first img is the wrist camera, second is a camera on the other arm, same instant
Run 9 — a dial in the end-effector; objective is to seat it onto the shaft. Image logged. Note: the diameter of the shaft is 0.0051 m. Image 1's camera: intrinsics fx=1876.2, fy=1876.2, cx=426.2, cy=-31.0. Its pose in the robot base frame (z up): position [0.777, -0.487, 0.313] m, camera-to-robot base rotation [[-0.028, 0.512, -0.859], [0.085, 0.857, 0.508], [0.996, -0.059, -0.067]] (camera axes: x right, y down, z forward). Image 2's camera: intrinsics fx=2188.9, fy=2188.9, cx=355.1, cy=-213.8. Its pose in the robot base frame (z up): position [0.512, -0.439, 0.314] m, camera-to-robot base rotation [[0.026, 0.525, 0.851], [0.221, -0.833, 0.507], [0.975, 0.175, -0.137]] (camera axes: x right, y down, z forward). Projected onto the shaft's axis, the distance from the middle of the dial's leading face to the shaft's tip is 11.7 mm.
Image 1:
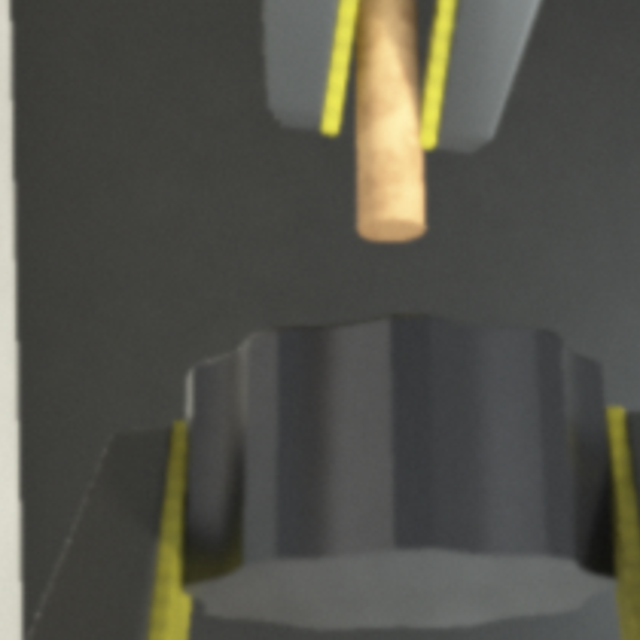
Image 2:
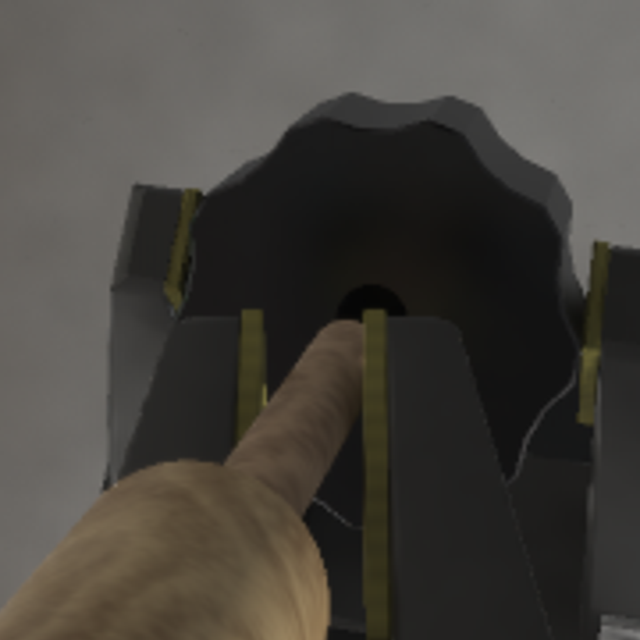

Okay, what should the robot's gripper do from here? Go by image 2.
It's lined up and straight, so guide it straight on.
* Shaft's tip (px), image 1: (391, 230)
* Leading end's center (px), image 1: (395, 377)
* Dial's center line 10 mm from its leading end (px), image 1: (398, 513)
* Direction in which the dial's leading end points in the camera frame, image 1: [-0.03, -0.88, 0.47]
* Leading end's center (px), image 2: (372, 320)
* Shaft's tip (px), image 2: (347, 357)
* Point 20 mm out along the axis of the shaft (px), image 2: (386, 295)
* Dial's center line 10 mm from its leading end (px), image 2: (389, 292)
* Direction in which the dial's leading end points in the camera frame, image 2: [-0.14, -0.02, -0.99]
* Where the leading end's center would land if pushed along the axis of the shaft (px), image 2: (347, 359)
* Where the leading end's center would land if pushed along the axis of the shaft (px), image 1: (391, 229)

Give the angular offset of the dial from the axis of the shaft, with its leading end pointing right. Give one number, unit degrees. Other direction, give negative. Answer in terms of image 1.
0
